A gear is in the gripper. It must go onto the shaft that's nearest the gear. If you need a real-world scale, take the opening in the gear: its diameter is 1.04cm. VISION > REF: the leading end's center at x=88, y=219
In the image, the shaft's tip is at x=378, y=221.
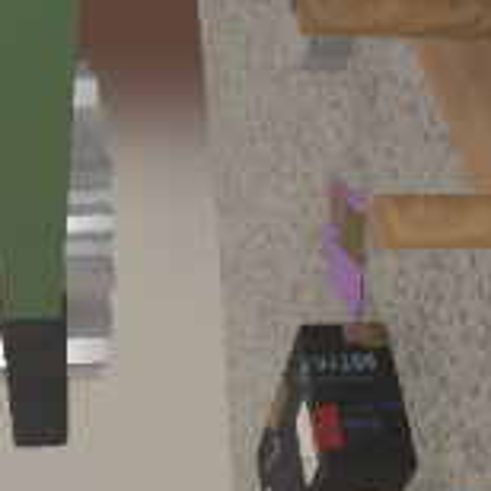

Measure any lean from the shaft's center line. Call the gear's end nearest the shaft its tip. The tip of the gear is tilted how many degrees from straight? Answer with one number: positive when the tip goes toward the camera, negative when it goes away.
-4°

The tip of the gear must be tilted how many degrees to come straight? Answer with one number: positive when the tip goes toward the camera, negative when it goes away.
+4°

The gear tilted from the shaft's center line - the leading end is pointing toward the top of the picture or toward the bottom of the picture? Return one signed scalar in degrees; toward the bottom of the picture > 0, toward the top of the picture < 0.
1

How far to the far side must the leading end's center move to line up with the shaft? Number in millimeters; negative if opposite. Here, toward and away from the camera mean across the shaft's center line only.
-5.1

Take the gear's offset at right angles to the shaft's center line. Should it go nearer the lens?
Yes
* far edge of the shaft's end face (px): x=369, y=221
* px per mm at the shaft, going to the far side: 2.2
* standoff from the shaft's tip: 40.6 mm
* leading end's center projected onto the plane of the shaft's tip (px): x=366, y=209
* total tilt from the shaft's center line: 4°
